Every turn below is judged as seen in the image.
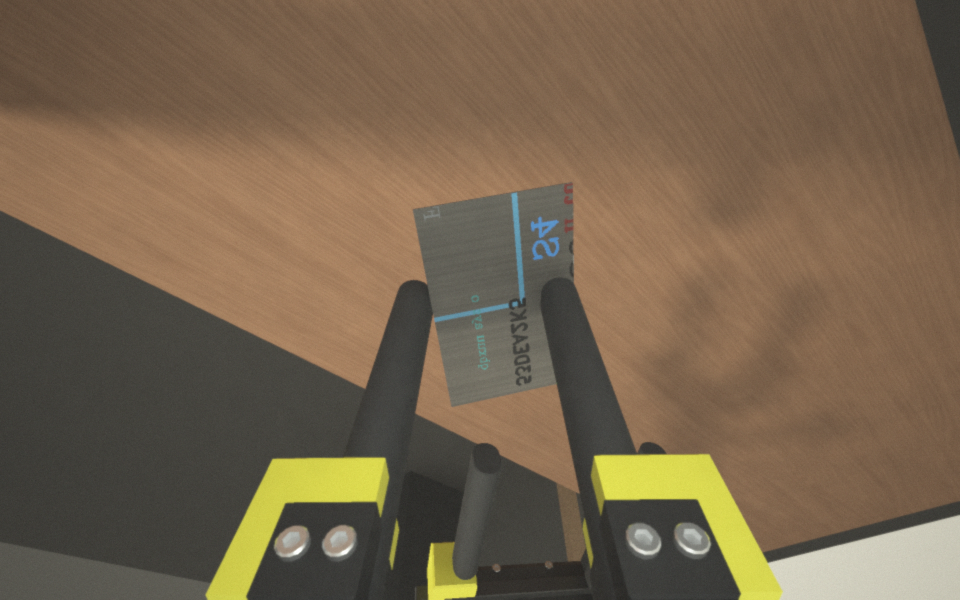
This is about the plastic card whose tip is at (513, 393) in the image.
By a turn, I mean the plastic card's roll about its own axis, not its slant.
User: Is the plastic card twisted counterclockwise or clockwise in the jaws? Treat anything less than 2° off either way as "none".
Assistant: Counterclockwise
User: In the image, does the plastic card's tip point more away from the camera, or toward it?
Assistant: Away
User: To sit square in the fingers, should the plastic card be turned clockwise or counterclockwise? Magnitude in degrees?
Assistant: Clockwise, 11°
